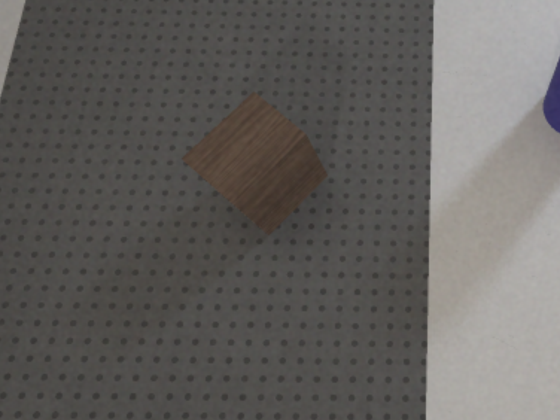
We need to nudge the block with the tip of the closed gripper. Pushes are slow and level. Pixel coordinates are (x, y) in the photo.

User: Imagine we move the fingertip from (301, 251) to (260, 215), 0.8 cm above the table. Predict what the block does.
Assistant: It slides, and turns clockwise by about 15° (seen from above).
